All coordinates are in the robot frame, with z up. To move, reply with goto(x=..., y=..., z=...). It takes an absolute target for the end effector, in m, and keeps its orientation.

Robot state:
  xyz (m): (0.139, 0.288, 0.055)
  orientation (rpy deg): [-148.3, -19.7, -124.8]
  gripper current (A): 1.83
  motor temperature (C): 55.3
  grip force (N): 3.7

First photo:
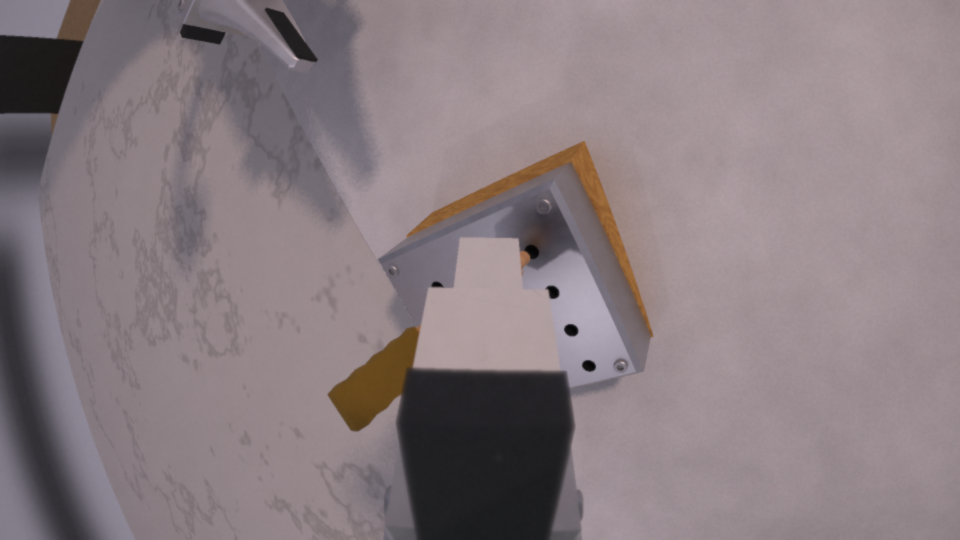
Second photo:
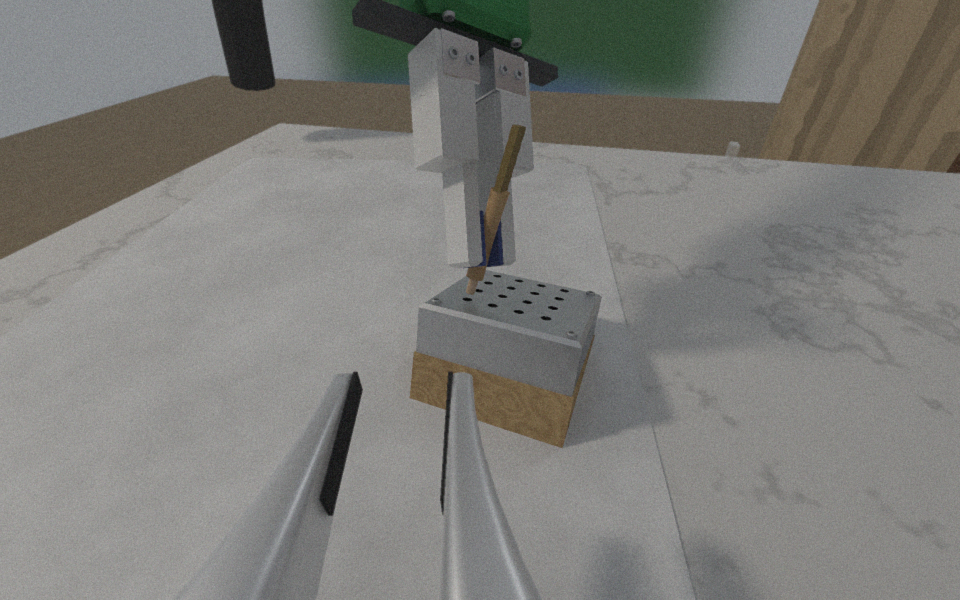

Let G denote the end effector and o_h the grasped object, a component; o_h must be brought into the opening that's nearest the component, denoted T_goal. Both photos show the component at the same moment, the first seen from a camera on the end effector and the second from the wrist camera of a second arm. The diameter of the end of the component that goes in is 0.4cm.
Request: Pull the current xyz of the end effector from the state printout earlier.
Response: (0.139, 0.288, 0.055)
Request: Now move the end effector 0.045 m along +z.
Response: goto(x=0.139, y=0.288, z=0.100)
